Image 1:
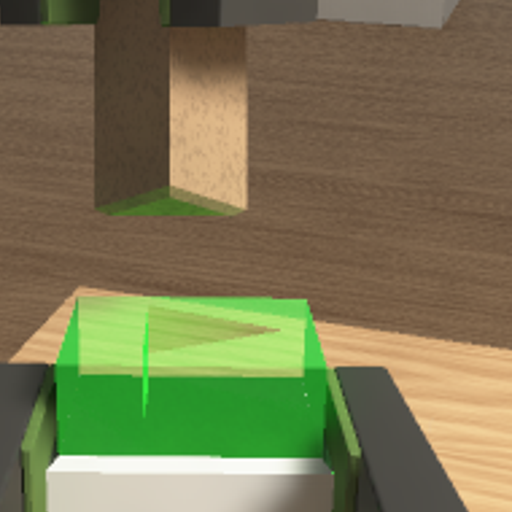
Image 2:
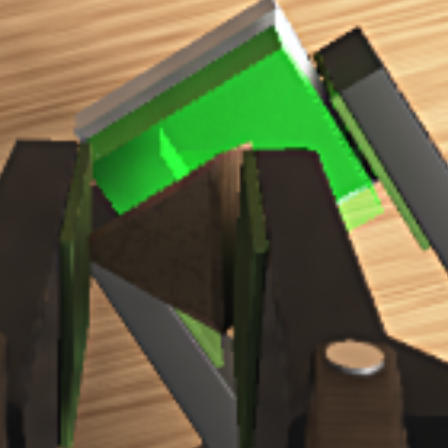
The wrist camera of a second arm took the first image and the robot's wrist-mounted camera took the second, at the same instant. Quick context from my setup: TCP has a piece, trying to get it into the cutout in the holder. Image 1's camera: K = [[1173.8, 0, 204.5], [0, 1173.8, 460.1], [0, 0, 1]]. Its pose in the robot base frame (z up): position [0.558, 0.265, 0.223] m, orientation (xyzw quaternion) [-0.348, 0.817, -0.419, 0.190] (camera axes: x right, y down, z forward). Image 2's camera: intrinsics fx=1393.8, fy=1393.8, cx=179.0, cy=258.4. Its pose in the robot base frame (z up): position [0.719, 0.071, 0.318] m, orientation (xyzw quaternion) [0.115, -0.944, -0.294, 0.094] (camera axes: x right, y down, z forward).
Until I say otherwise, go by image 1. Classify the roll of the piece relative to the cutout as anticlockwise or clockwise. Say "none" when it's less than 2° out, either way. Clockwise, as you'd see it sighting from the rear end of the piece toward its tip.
anticlockwise

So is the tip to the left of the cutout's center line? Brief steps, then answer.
Tip at (170, 210), cutout at (192, 329)
Gap along the axis ≈ 15.1 mm
Pushed straight in, it lands at (169, 319)
Its miss has a component of 22.2 px to the left
Scale that way ≈ 7.32 px/mm
Offset = 22.2 / 7.32 = 3.0 mm
=> yes

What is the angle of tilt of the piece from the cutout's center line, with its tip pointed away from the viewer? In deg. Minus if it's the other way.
-21

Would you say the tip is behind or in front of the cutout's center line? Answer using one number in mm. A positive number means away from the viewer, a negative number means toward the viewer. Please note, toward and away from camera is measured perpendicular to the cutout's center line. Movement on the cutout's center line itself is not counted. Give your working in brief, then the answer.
Image 1: tip at (170, 210), cutout at (192, 329)
Image 2: tip at (210, 218), cutout at (236, 189)
Let g be the gap along the axis, d the offset away from image 1's camera, and s the offset to the right in image 1
s ≈ -3.0 mm
In image 1 it looks 15.7 mm out along the axis: 0.95 g + 0.31 d = 15.7
In image 2 it looks 3.2 mm out along the axis: 0.39 g - 0.86 d - 0.33 s = 3.2
Solving: g = 15.1 mm, d = 4.3 mm
=> +4.3
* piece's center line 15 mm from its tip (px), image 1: (170, 95)
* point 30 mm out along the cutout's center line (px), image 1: (194, 98)
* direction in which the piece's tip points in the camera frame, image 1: [0.00, 1.00, 0.05]
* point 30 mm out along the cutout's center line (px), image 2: (254, 278)
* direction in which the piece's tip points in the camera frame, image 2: [0.16, -0.13, 0.98]
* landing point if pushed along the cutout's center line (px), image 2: (204, 178)

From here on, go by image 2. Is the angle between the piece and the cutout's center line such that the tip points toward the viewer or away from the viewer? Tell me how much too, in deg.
away, 20°

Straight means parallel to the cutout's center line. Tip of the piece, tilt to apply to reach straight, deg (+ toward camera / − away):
20°
